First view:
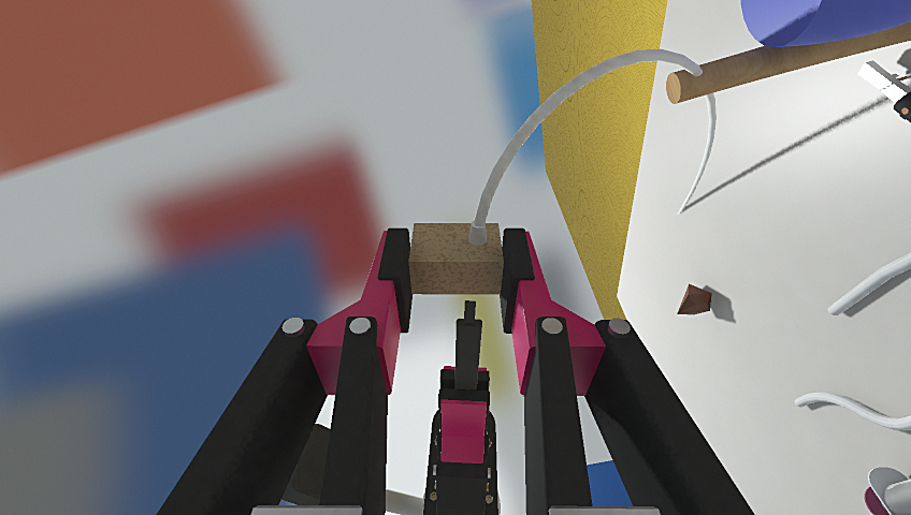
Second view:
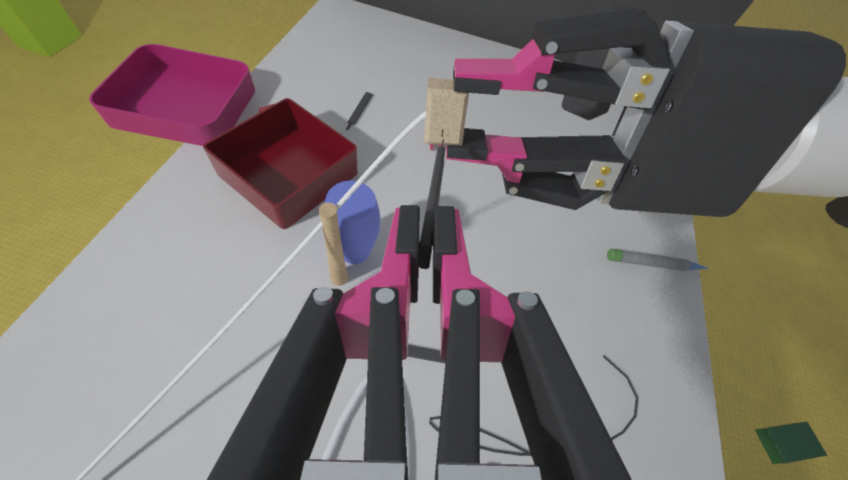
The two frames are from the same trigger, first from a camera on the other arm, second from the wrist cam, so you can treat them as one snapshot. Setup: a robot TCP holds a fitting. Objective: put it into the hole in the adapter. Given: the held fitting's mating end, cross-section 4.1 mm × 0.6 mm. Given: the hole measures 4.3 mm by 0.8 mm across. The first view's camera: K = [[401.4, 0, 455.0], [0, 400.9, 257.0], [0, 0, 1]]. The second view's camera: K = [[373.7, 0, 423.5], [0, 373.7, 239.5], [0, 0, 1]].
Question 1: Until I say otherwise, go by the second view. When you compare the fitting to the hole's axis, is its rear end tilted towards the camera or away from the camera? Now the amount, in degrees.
1° towards

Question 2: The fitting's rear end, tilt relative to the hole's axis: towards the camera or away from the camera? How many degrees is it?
1° towards
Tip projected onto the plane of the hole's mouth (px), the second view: [442, 130]
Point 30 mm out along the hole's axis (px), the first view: [473, 332]
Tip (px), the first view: [470, 301]
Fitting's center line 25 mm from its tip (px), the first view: [468, 338]
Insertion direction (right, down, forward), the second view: [0.02, -0.68, 0.73]
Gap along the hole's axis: 12.6 mm
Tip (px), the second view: [443, 142]
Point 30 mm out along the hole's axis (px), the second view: [443, 165]

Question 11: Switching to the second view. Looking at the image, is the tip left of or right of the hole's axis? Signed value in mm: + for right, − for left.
0.2
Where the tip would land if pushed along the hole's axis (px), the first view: [471, 276]
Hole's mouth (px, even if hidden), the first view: [475, 276]

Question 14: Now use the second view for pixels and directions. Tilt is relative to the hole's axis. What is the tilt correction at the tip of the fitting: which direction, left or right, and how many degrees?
Left, 5°

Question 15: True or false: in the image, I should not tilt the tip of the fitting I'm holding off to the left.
False

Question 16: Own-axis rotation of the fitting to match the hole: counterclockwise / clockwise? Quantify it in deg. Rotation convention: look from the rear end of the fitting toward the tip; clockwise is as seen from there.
Can't tell exactly from this view: somewhere between 23° clockwise and 5° counterclockwise. I'd look again from closer, or from another side.
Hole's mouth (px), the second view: [442, 133]

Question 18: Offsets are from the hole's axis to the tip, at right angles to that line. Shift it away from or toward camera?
Away

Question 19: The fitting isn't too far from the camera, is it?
No, it isn't.
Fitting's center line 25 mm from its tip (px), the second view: [438, 170]

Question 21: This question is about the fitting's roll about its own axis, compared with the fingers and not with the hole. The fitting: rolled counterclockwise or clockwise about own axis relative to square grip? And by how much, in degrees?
Unclear from this view: somewhere between 19° clockwise and 10° counterclockwise. I'd look again from closer, or from another side.

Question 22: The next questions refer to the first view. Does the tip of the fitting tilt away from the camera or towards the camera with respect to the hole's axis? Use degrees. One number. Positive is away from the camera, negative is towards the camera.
-6

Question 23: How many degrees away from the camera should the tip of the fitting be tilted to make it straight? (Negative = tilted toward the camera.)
6°
